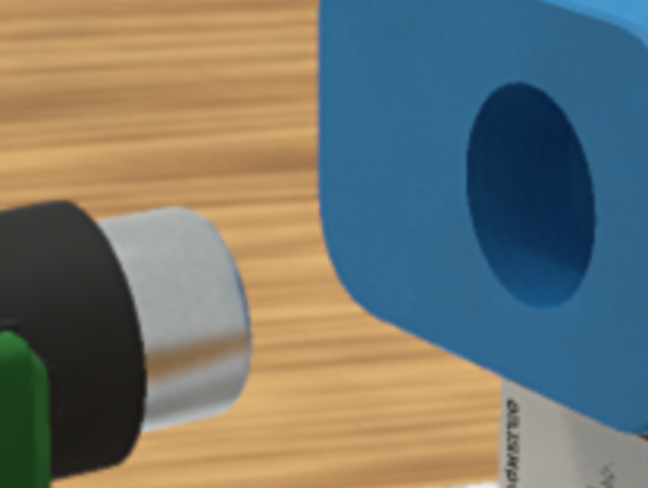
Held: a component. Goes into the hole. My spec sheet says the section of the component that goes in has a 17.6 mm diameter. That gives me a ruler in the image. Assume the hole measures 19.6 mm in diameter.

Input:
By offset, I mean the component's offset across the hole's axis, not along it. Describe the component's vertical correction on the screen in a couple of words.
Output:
Move it up
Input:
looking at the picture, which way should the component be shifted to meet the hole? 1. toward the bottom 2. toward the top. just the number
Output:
2
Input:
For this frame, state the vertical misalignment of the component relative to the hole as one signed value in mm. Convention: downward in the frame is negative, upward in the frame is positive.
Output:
-4.7 mm
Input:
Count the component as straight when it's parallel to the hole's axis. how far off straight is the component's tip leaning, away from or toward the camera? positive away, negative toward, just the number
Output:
-2°
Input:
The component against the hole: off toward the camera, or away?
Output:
away
